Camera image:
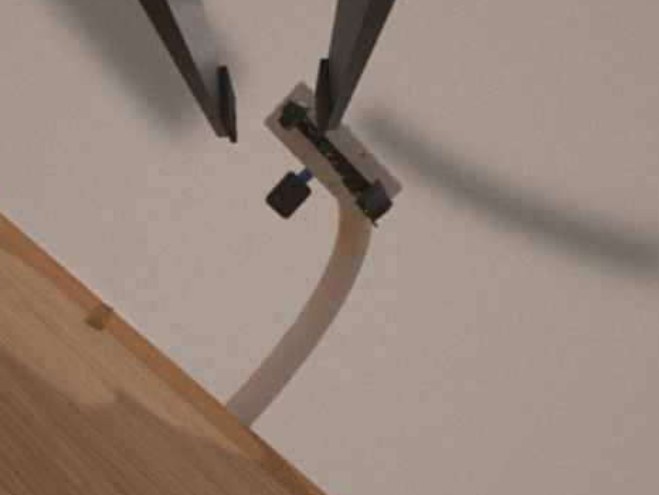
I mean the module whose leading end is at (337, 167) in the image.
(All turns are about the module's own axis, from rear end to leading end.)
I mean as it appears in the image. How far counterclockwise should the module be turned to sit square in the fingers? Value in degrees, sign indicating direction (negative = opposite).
10

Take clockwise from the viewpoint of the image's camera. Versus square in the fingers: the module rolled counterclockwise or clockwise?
clockwise

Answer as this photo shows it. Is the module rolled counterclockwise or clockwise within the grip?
clockwise

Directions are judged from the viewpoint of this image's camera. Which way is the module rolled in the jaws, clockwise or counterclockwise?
clockwise
